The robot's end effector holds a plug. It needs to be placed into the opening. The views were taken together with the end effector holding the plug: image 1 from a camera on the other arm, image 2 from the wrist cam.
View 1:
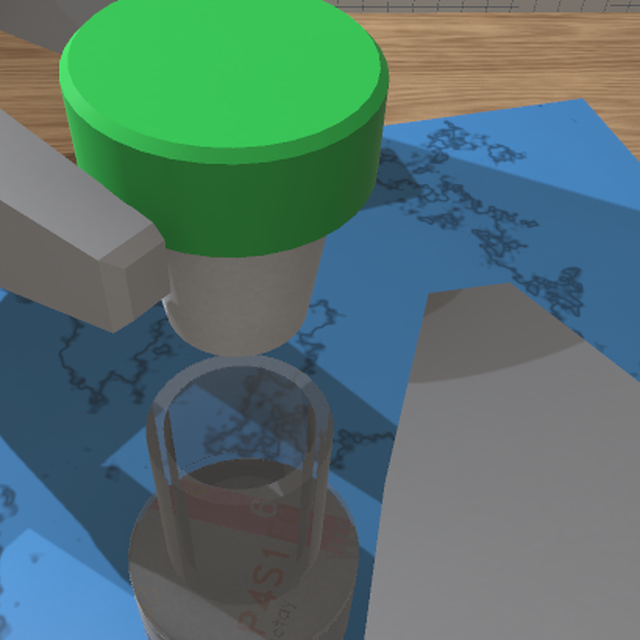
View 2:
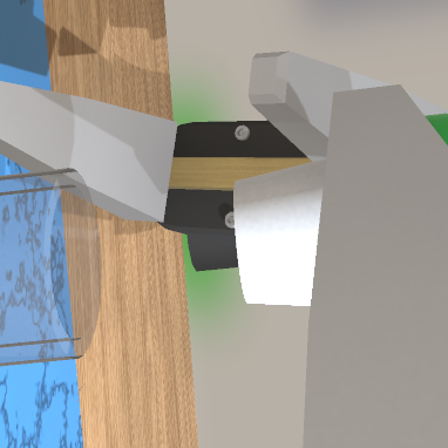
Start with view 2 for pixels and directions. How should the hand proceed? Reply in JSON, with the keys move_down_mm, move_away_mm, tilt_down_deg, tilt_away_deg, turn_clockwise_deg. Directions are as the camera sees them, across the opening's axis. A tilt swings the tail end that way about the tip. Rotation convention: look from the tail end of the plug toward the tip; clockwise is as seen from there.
{"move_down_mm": 0.2, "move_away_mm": 0.3, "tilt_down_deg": 0, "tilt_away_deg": 0, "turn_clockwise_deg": 0}
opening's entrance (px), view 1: (240, 424)
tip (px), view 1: (237, 303)
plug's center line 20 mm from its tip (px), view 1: (232, 180)
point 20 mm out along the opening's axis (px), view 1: (237, 339)
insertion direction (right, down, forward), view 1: [-0.07, 0.63, 0.78]
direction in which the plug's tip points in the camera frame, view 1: [-0.07, 0.62, 0.78]
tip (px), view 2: (241, 240)
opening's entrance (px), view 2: (75, 260)
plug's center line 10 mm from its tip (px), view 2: (305, 234)
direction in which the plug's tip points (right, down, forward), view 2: [-0.99, 0.12, 0.07]
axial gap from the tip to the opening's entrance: 26.9 mm
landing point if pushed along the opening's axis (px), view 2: (75, 258)
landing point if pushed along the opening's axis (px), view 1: (241, 422)
